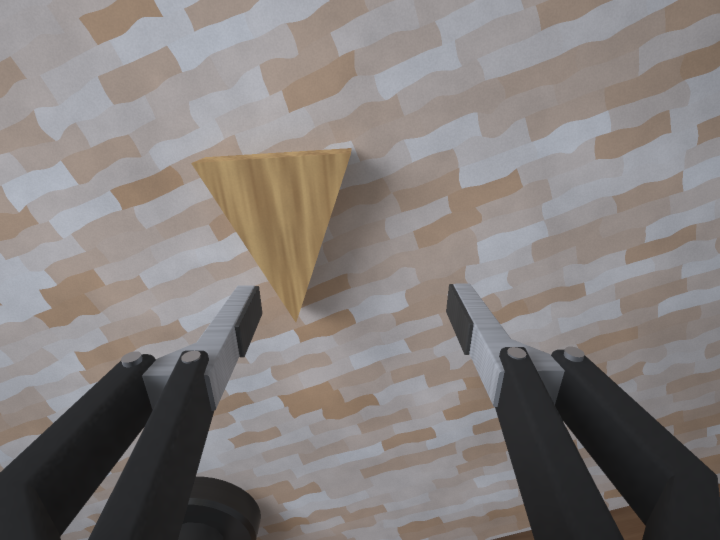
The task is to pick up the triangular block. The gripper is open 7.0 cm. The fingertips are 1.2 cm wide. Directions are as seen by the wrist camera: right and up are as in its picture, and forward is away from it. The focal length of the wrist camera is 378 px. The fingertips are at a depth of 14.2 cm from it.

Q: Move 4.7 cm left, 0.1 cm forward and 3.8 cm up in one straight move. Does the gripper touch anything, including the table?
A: No.

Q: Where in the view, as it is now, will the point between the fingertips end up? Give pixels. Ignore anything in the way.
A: (231, 197)

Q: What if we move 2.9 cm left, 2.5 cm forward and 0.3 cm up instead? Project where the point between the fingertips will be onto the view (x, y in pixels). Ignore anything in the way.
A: (290, 288)
